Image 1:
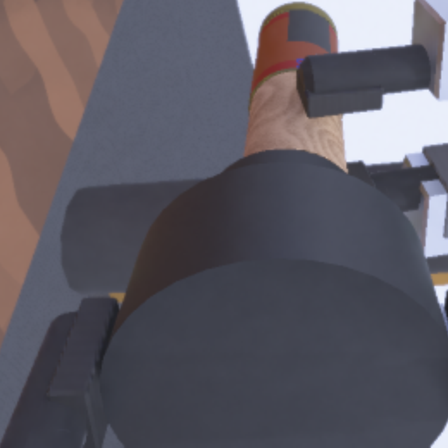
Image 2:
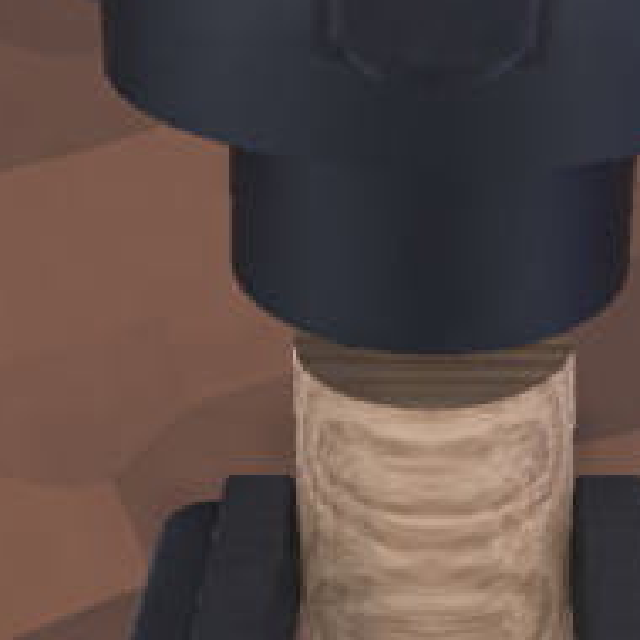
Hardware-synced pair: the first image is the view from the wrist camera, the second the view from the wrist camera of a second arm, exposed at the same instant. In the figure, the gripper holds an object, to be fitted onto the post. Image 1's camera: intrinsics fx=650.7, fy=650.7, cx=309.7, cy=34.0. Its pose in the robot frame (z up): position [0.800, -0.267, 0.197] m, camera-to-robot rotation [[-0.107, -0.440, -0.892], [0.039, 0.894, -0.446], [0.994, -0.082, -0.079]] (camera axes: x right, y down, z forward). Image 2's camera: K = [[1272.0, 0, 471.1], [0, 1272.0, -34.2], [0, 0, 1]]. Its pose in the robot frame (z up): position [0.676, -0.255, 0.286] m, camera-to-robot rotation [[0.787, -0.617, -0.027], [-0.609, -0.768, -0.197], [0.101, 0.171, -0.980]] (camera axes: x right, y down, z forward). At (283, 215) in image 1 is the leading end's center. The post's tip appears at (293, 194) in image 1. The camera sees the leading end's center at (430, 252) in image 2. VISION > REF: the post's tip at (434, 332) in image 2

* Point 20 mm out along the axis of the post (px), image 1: (292, 258)
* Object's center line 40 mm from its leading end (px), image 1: (280, 374)
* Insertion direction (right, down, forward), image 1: [0.00, -0.44, 0.90]
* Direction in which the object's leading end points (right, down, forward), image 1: [-0.03, -0.41, 0.91]
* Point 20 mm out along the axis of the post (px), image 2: (433, 123)
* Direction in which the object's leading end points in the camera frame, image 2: [-0.03, 0.97, 0.23]
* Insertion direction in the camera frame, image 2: [0.00, 0.98, 0.21]
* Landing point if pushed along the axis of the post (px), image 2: (431, 321)
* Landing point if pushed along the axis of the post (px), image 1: (284, 195)
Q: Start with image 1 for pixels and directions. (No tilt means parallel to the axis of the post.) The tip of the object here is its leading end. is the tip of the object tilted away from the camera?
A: yes
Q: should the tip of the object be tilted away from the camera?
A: no
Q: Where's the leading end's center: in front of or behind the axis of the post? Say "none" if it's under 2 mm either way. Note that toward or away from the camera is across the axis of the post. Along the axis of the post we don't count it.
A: none
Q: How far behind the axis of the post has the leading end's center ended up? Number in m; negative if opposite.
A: 0.0005
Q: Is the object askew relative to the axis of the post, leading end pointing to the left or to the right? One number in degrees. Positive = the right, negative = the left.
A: -1.1
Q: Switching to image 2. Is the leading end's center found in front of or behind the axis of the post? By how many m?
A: Behind, 0.0022 m
